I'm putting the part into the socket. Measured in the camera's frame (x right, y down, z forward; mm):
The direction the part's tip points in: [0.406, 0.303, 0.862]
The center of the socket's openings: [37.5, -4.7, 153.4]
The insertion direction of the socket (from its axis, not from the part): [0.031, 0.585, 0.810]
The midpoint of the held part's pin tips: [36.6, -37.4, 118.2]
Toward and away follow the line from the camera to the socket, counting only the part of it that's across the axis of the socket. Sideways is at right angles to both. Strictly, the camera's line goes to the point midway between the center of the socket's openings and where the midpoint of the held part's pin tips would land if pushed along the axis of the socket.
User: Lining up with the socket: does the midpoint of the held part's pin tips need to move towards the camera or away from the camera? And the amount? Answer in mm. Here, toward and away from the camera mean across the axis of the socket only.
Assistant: Towards, 5.7 mm
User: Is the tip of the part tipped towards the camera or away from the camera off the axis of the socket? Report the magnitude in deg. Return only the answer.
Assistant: Away, 23°
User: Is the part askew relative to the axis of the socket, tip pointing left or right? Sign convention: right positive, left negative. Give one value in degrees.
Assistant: 16
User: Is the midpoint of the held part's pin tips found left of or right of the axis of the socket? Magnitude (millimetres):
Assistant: Left, 1.4 mm
